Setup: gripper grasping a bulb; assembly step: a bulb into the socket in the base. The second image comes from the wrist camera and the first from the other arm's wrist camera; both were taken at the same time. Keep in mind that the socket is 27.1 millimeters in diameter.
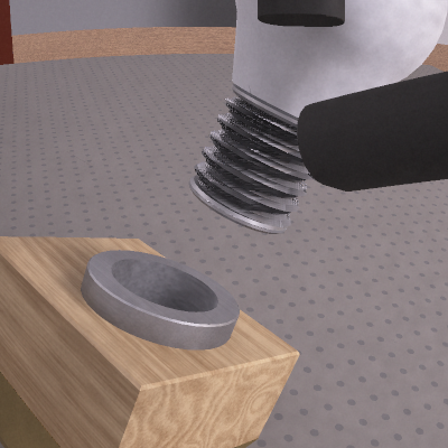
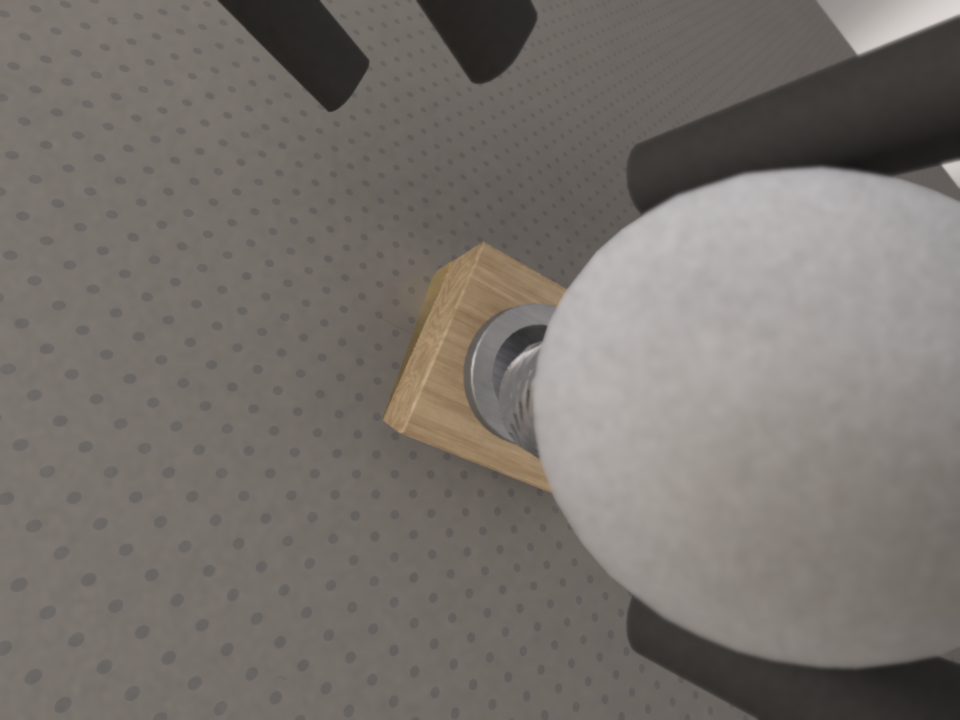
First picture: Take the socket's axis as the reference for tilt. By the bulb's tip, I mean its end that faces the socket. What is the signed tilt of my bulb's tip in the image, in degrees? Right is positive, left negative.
-6°
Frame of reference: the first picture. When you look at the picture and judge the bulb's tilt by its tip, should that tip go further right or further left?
The tip should go further right.
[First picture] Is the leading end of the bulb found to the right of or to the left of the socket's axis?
right
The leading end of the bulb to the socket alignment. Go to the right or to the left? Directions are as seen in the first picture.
left
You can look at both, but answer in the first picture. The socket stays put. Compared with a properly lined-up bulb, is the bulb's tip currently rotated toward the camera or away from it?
The tip is rotated 6° away from the camera.
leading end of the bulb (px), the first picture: (236, 206)
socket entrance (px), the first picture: (165, 283)
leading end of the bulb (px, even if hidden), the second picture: (553, 399)
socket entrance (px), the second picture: (539, 375)
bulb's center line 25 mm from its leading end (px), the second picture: (612, 401)
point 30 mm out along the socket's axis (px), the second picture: (607, 379)
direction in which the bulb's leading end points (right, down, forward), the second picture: [-0.23, 0.07, 0.97]
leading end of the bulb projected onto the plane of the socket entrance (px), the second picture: (509, 393)
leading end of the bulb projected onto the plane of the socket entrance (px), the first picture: (203, 294)
